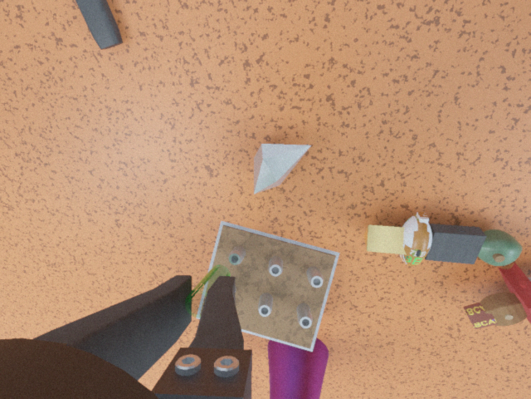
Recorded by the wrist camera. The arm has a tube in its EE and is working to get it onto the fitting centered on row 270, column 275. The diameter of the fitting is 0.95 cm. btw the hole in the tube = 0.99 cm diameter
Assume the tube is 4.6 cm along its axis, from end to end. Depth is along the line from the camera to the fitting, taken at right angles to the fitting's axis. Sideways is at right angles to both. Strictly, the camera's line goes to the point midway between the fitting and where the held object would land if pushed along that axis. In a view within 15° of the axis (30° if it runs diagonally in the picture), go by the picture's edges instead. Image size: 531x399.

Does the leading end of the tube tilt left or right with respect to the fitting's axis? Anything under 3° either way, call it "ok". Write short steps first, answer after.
Leading end at (219, 275)
30 mm back along its center line: (207, 292)
If it were straight, that would be at (207, 292)
The difference has a component of 0.0 px right
At about 1.94 px/mm, that's 0.0 / 1.94 = 0.0 mm
Its rear end leans asin(0.0 / 30) = 0° that way
=> ok
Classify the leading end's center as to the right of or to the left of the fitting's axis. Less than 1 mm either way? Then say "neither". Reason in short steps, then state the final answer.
Leading end at (219, 275), fitting at (275, 270)
Gap along the axis ≈ 5.5 mm
Pushed straight on, it lands at (221, 272)
Its miss has a component of 49.1 px left
Scale that way ≈ 1.58 px/mm
Offset = 49.1 / 1.58 = 31.1 mm
=> left
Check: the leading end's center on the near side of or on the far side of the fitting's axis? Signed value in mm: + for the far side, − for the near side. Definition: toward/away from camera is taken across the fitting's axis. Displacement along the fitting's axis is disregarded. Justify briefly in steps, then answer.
Leading end at (219, 275), fitting at (275, 270)
Gap along the axis ≈ 5.5 mm
Pushed straight on, it lands at (221, 272)
Its miss has a component of 22.4 px to the far side
Scale that way ≈ 1.56 px/mm
Offset = 22.4 / 1.56 = 14.4 mm
=> 14.4
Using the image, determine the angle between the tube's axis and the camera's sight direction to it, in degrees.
20°
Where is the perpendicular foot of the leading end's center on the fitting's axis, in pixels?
(275, 273)
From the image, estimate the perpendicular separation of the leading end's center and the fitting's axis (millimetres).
34.3 mm
